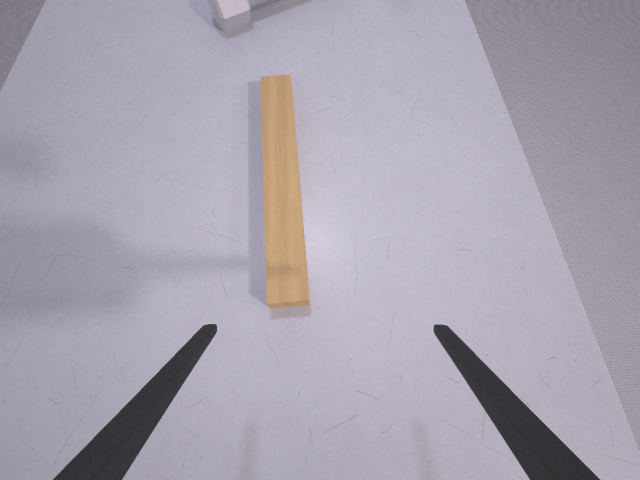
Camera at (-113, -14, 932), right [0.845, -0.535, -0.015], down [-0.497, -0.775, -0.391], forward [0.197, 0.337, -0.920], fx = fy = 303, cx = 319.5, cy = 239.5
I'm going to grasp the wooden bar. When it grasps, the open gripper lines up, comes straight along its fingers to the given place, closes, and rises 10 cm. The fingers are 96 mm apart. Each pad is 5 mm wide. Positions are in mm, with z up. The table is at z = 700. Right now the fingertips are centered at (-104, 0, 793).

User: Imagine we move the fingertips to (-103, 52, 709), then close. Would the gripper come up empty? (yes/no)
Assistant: no

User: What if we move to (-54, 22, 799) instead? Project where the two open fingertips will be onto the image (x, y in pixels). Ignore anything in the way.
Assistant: (287, 228) and (487, 227)

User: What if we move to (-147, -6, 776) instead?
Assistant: (149, 394) and (357, 395)

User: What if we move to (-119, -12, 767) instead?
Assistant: (215, 371) and (408, 371)

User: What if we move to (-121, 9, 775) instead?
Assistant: (191, 334) and (383, 335)
